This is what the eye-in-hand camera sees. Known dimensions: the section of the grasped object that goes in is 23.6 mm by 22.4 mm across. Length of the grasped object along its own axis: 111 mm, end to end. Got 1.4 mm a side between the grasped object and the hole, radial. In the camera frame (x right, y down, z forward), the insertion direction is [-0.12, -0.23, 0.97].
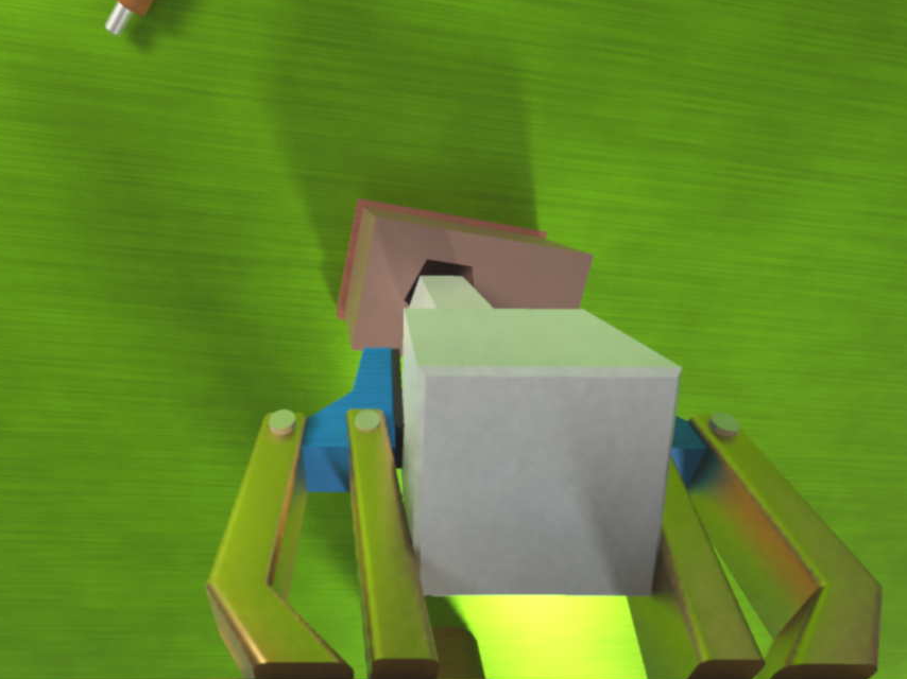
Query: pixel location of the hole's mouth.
(442, 294)
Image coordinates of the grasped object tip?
(440, 304)
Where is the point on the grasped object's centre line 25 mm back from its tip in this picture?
(450, 323)
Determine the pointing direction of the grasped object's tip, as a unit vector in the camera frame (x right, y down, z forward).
[0.00, -0.19, 0.98]
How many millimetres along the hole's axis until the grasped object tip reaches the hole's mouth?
2.9 mm
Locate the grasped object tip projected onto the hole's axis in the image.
(444, 296)
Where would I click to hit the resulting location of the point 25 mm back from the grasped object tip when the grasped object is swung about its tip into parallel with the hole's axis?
(460, 326)
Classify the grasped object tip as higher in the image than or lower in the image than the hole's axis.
Lower
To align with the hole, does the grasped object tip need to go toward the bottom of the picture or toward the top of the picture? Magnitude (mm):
2.9 mm up
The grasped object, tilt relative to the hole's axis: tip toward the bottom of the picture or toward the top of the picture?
Down
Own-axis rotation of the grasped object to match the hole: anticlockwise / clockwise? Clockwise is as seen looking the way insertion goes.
Clockwise
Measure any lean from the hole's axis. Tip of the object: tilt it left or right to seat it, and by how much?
Left by 7°
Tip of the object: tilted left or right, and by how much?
Right by 7°
